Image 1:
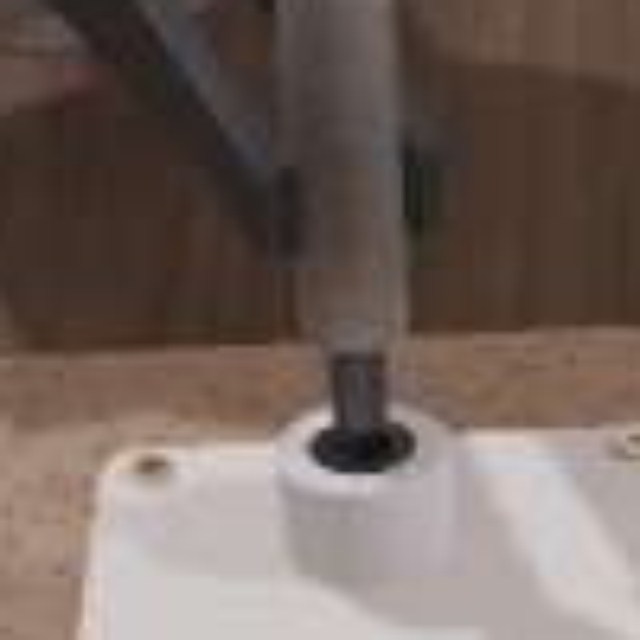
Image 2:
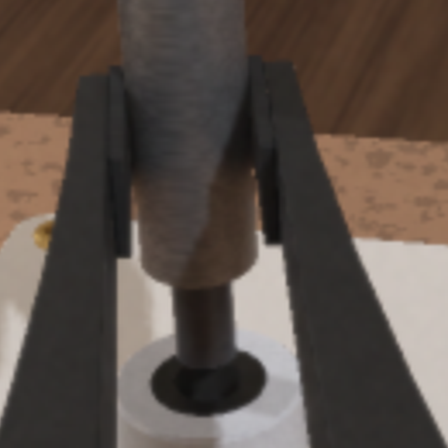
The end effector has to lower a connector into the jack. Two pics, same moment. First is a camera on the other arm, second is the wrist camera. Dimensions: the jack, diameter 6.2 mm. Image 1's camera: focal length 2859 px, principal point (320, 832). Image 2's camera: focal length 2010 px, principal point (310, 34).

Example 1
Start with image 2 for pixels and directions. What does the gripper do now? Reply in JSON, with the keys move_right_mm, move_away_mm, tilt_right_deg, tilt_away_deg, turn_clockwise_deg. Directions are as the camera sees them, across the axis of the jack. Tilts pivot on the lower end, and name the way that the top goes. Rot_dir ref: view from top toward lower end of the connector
{"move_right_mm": 0.0, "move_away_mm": -0.1, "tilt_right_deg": 0, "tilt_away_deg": 0, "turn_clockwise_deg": 0}
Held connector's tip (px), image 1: (361, 426)
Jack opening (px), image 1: (362, 446)
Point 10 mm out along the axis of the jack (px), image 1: (356, 356)
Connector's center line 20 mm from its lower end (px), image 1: (349, 240)
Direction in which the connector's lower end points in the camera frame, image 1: [0.06, 0.78, 0.63]
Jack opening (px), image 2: (208, 380)
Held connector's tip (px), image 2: (207, 358)
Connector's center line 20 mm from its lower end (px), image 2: (192, 166)
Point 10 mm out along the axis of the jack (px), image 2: (202, 288)
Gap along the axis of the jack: 2.3 mm
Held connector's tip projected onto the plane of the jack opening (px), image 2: (208, 379)
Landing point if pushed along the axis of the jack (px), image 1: (362, 446)
